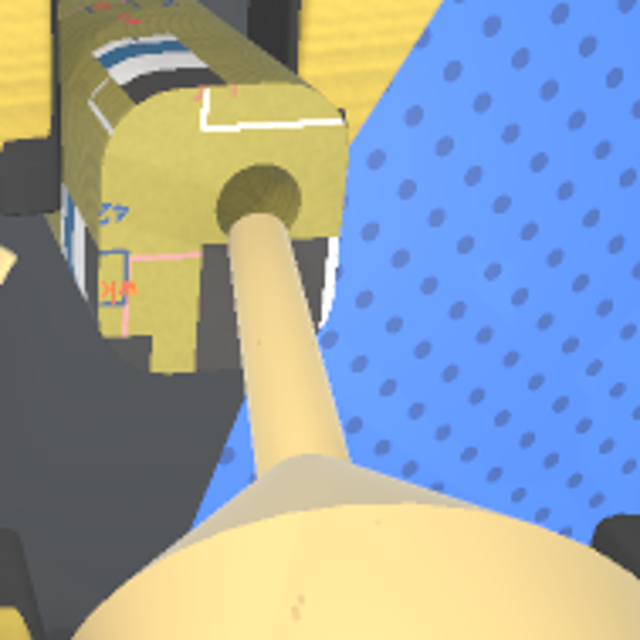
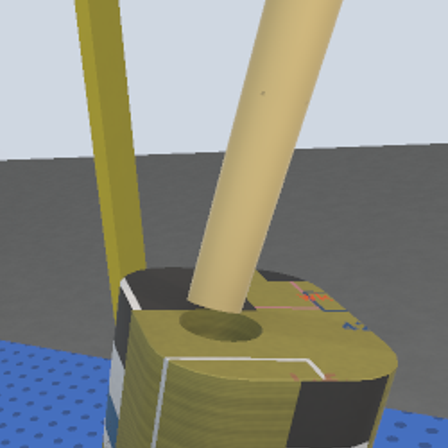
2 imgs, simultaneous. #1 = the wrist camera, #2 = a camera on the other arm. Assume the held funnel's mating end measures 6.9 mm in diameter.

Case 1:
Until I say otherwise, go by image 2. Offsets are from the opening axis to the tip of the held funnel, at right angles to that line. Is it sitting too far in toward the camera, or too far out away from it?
Too far out away from it

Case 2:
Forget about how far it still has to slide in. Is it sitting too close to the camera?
No

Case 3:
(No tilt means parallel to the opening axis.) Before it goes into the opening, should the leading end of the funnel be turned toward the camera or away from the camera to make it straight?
away

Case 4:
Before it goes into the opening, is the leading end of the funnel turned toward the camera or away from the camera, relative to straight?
toward

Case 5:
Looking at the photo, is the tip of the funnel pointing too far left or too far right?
It's pointing too far left.

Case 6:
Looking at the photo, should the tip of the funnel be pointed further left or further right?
It should be pointed further right.
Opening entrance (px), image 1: (258, 205)
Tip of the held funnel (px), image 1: (257, 238)
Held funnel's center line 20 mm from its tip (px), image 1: (282, 362)
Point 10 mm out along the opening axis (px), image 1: (293, 243)
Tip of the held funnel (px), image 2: (213, 305)
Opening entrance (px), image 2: (220, 324)
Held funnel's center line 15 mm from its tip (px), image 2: (257, 158)
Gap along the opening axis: 0.8 mm
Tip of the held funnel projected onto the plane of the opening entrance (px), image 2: (212, 312)
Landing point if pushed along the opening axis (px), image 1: (254, 235)

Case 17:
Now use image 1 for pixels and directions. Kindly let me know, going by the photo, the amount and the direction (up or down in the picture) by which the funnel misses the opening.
Down, 3.0 mm

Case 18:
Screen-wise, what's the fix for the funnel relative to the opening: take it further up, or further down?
Take it further up on the screen.
